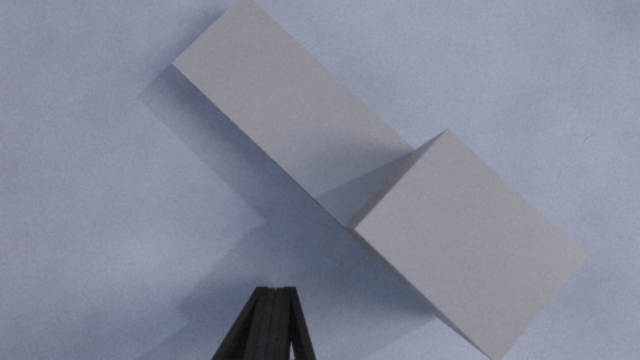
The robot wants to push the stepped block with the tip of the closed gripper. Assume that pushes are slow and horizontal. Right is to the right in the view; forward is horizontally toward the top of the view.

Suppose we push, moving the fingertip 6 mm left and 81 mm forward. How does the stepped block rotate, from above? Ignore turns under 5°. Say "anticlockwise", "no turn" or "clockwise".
clockwise
